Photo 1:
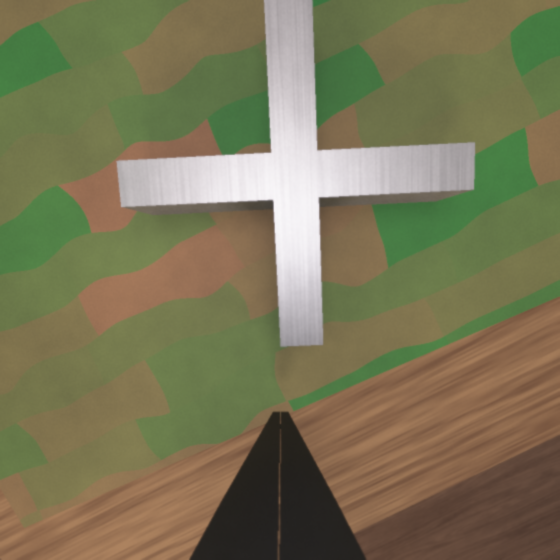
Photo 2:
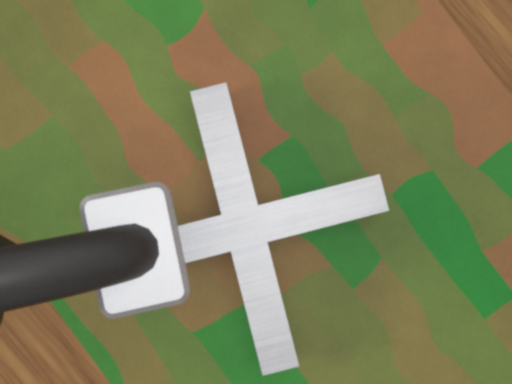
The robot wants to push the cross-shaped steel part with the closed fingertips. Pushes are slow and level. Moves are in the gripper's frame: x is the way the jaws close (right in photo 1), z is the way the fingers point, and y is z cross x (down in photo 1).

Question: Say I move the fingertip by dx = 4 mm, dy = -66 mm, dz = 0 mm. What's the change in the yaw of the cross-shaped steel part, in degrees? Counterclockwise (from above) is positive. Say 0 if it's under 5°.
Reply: 0

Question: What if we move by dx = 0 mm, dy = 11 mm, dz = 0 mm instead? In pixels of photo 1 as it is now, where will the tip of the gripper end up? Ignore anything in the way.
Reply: [280, 441]

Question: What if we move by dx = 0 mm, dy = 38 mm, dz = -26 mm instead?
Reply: [278, 551]

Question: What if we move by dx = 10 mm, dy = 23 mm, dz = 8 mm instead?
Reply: [300, 454]
